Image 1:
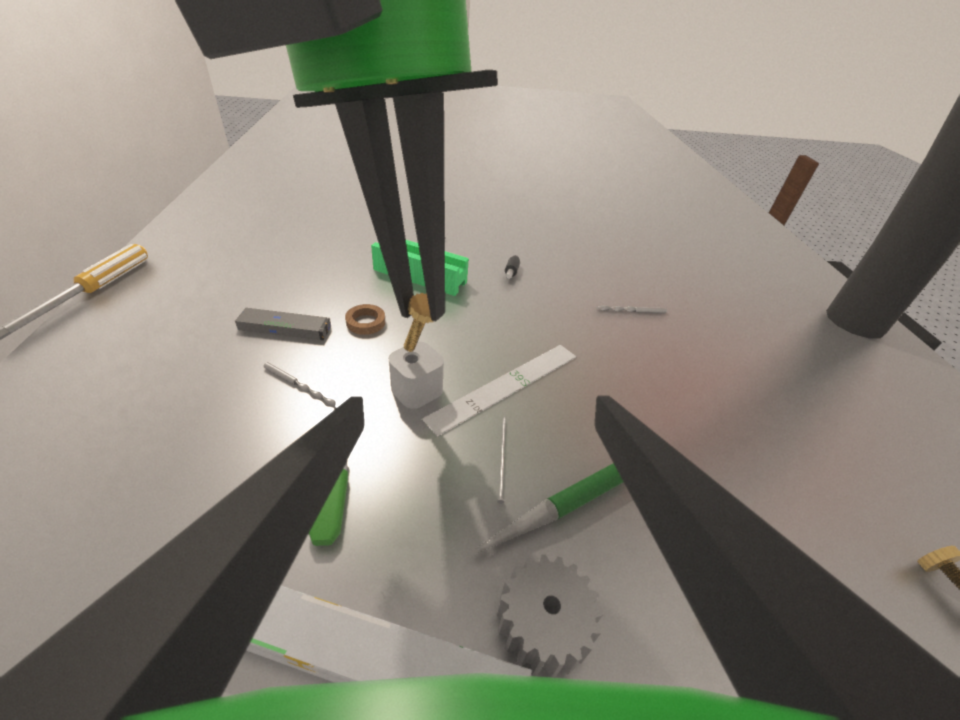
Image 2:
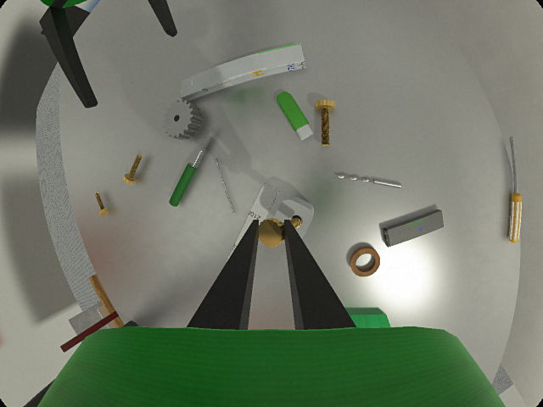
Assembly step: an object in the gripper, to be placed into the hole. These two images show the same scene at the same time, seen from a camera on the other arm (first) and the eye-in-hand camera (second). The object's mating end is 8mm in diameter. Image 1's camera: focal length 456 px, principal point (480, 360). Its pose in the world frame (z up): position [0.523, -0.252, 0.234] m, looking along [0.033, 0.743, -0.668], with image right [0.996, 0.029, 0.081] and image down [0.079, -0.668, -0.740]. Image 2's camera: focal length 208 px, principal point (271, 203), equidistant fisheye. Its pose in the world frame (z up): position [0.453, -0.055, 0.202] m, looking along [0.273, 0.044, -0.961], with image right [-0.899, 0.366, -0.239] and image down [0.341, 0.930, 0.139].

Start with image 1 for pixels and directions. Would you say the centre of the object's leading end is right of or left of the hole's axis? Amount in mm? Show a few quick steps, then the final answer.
Tip at (409, 347), hole at (411, 357)
Gap along the axis ≈ 8.2 mm
Pushed straight in, it lands at (409, 356)
Its miss has a component of 2.3 px left
Scale that way ≈ 1.52 px/mm
Offset = 2.3 / 1.52 = 1.5 mm
Answer: 1.5 mm left
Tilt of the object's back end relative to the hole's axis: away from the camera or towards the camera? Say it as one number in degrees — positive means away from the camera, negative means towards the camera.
-11
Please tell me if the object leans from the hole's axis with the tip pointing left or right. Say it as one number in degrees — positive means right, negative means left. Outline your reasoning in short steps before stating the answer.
Tip at (409, 347)
30 mm back along its center line: (420, 317)
If it were straight, that would be at (407, 310)
The difference has a component of 12.7 px right
At about 1.66 px/mm, that's 12.7 / 1.66 = 7.7 mm
Its back end leans asin(7.7 / 30) = 15° that way, so its tip points left
Answer: -15
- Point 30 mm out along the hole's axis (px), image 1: (410, 321)
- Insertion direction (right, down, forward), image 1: [-0.08, 0.74, 0.67]
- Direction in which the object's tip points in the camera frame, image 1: [-0.35, 0.58, 0.73]
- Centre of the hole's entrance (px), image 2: (296, 220)
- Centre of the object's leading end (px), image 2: (296, 222)
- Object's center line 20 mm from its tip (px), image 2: (285, 227)
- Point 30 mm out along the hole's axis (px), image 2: (290, 229)
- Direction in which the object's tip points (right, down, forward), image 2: [0.53, -0.09, 0.84]
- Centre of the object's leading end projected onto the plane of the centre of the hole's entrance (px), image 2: (298, 220)
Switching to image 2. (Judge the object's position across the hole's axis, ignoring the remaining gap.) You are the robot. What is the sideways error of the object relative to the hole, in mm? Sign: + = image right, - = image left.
+1.7 mm
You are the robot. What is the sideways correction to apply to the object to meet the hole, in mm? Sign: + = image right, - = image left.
-1.7 mm
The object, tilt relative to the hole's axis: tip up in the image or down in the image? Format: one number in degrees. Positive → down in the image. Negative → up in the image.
2
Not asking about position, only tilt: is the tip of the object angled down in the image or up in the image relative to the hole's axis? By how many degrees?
2 degrees down
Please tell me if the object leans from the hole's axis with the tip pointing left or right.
Right
